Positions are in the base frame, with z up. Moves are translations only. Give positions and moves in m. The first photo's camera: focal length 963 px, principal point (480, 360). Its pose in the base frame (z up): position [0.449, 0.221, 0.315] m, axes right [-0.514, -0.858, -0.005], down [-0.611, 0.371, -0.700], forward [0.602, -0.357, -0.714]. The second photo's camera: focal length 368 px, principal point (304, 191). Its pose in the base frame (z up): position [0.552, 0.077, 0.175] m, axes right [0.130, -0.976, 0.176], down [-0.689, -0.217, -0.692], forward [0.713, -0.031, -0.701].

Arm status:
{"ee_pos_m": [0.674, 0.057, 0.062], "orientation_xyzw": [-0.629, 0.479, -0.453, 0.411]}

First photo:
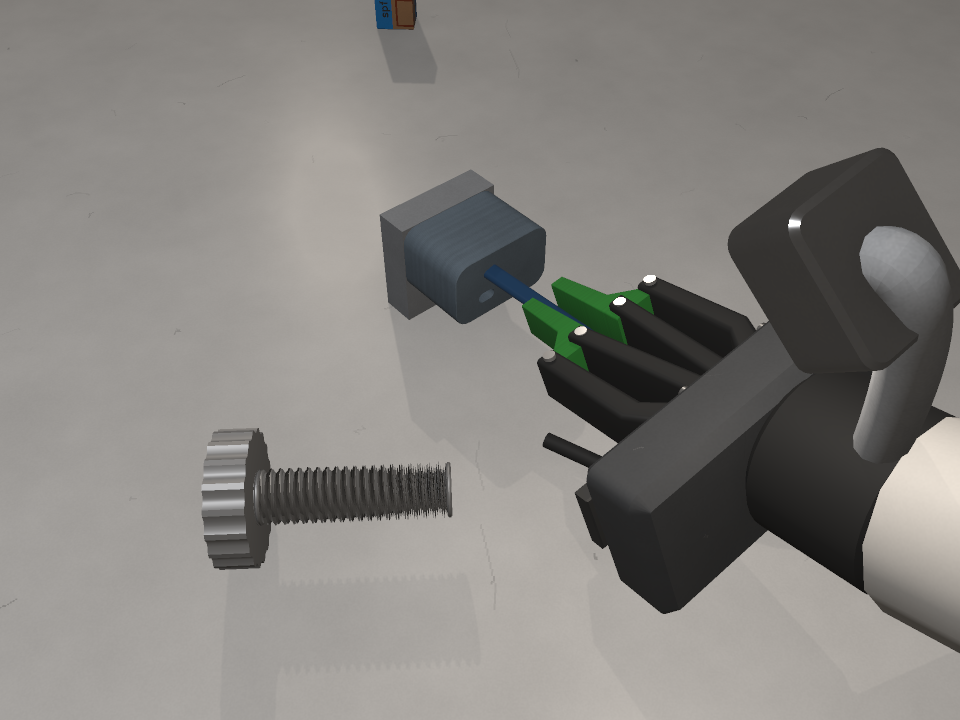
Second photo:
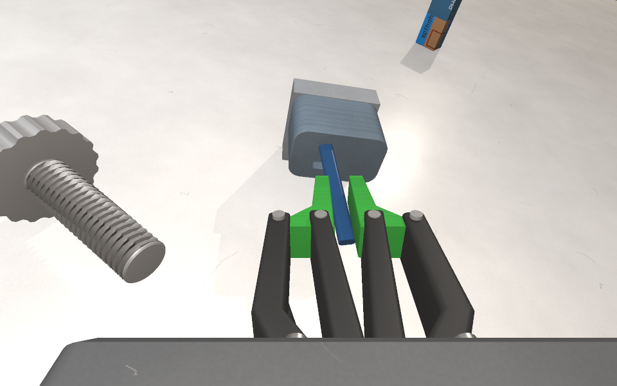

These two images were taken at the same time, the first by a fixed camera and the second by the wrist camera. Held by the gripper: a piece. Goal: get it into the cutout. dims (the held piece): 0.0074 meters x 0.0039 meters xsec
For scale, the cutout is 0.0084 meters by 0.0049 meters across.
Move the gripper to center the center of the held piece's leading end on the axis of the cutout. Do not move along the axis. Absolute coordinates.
[0.674, 0.057, 0.048]
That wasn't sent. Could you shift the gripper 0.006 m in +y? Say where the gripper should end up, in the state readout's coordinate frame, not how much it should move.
[0.674, 0.063, 0.062]
